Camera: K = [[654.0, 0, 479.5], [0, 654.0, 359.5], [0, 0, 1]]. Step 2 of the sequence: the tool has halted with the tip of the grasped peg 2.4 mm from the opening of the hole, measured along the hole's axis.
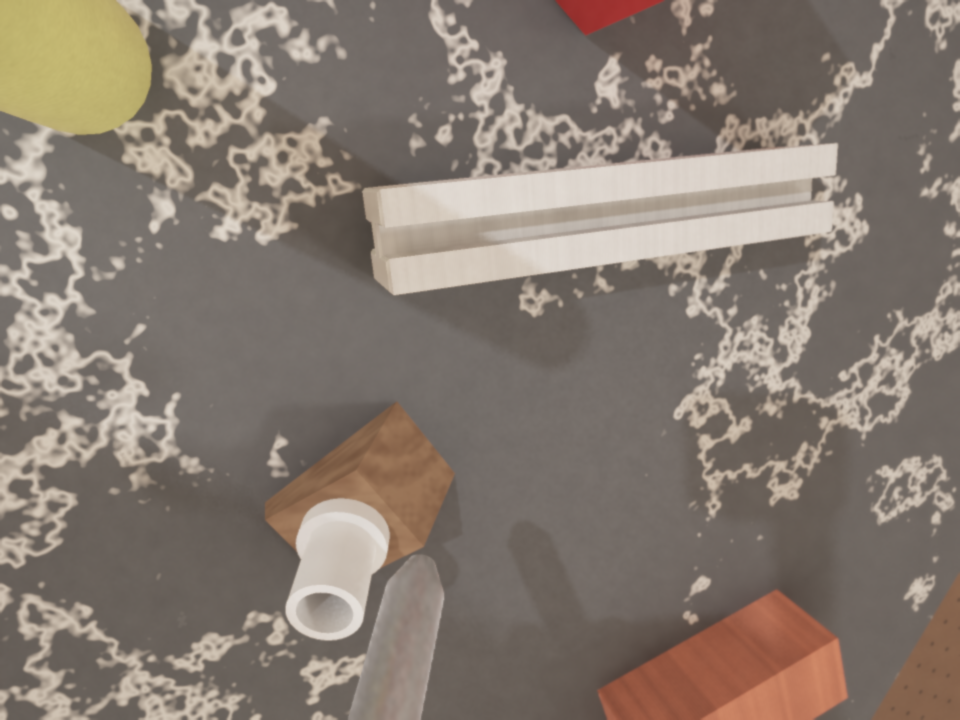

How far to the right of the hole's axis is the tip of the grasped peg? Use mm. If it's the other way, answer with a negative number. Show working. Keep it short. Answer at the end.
Tip at (421, 563), hole at (324, 613)
Gap along the axis ≈ 2.4 mm
Pushed straight in, it lands at (423, 552)
Its miss has a component of 85.4 px to the right
Scale that way ≈ 6.39 px/mm
Offset = 85.4 / 6.39 = 13.4 mm
Answer: +13.4

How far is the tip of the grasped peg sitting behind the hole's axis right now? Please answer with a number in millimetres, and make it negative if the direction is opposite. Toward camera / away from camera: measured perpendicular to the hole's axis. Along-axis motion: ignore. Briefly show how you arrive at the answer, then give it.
Tip at (421, 563), hole at (324, 613)
Gap along the axis ≈ 2.4 mm
Pushed straight in, it lands at (423, 552)
Its miss has a component of 74.9 px toward the viewer
Scale that way ≈ 4.65 px/mm
Offset = 74.9 / 4.65 = 16.1 mm
Answer: -16.1

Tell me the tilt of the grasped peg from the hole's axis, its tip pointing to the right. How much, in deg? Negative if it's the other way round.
+6

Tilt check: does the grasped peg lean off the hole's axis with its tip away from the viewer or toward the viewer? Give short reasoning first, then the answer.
Tip at (421, 563)
20 mm back along its center line: (390, 692)
If it were straight, that would be at (409, 683)
The difference has a component of 13.5 px away from the viewer
At about 5.4 px/mm, that's 13.5 / 5.4 = 2.5 mm
Its back end leans asin(2.5 / 20) = 7° that way, so its tip points toward the viewer
Answer: toward
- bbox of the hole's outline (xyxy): [295, 592, 353, 633]
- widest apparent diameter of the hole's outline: 58 px
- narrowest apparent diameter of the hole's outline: 40 px
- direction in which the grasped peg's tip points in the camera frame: [0.12, -0.54, 0.83]
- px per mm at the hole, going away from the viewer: 4.4
